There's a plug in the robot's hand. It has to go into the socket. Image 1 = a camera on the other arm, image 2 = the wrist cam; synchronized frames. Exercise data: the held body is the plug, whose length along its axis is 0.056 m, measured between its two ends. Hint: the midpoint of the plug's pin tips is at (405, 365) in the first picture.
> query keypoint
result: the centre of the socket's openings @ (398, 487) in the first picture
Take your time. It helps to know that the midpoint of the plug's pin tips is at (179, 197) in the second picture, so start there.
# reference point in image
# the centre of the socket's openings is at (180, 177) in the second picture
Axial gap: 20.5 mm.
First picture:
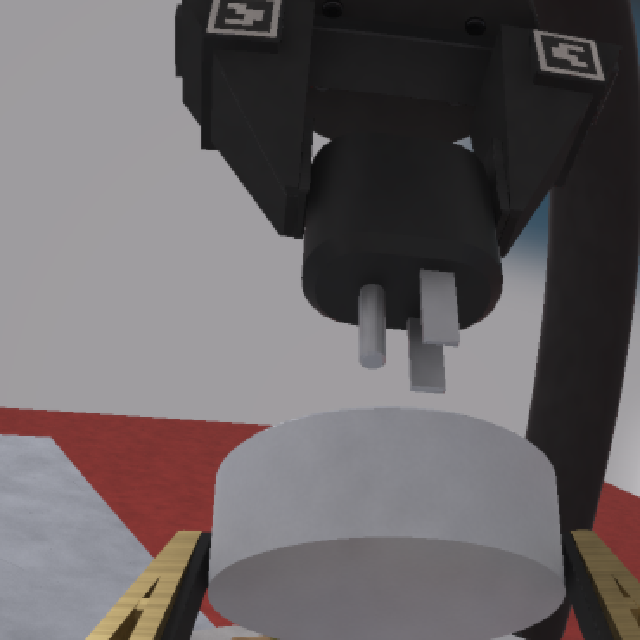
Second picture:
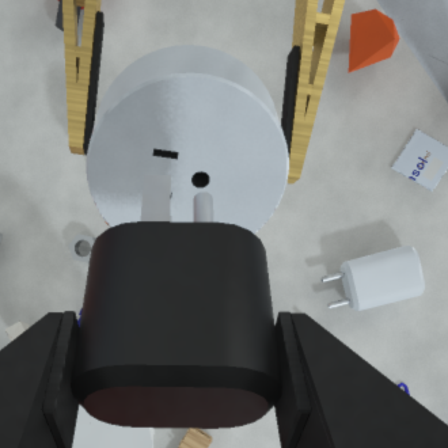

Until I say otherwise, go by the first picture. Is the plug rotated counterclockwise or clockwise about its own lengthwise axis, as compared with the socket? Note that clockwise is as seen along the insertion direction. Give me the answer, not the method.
Counterclockwise

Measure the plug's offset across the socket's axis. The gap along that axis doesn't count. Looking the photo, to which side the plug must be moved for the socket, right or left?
Left

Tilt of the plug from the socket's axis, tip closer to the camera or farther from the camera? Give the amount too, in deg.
Closer, 9°

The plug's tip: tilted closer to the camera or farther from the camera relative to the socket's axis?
Closer

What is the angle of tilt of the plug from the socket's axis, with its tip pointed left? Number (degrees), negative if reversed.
-1

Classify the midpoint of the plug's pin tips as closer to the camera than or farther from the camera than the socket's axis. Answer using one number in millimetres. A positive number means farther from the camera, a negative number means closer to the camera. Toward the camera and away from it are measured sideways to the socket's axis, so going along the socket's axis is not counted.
-6.3

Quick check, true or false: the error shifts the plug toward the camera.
True
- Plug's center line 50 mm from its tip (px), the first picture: (398, 190)
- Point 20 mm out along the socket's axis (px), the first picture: (397, 386)
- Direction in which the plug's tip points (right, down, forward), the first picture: [0.01, 0.80, -0.60]
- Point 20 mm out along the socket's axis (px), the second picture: (180, 218)
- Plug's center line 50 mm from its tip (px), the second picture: (176, 381)
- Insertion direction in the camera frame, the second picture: [0.00, -0.75, 0.66]
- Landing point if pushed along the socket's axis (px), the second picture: (179, 156)
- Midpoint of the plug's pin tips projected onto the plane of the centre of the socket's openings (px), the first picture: (407, 470)
